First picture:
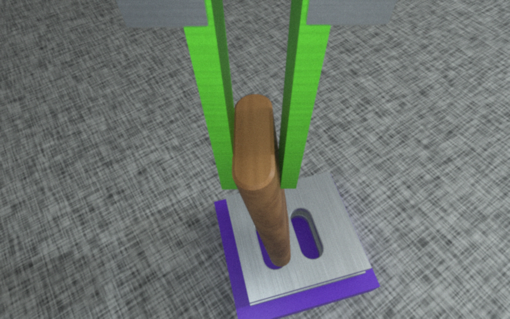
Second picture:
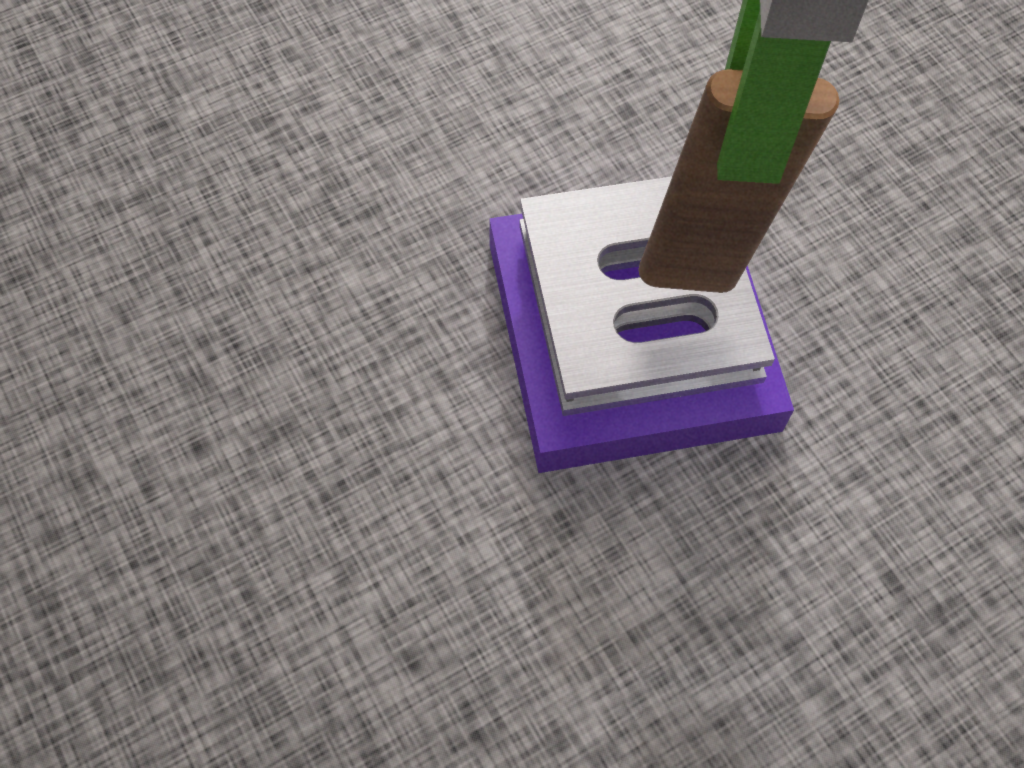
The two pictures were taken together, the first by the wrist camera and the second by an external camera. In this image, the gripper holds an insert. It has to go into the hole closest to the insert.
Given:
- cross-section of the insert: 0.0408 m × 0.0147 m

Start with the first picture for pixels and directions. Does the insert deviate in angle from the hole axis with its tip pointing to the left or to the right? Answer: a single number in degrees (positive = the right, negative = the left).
7

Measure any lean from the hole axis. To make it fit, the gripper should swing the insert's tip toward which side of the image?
Left

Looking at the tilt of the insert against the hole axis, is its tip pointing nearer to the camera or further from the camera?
further

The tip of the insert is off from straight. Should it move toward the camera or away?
toward

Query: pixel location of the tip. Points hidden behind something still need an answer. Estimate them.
(279, 238)

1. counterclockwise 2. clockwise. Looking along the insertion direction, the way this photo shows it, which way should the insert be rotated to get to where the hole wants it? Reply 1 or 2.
1

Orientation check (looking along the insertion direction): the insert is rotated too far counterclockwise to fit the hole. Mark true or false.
False

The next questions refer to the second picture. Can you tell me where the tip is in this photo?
(687, 274)

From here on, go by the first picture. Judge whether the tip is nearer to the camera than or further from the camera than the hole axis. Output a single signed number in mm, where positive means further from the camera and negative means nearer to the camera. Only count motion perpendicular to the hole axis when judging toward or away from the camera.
-4.5

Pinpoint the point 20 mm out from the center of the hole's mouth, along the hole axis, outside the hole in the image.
(270, 233)

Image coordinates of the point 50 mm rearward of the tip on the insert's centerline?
(273, 215)

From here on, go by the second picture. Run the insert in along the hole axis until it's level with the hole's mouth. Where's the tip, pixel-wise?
(679, 306)

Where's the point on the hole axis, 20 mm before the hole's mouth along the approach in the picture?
(672, 294)

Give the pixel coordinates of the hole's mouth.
(665, 318)

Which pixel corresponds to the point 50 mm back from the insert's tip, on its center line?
(714, 218)

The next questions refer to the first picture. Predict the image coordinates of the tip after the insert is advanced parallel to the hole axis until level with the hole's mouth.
(278, 248)

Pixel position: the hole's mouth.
(270, 241)

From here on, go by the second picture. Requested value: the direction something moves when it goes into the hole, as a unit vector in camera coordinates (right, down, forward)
[-0.02, 0.44, 0.90]
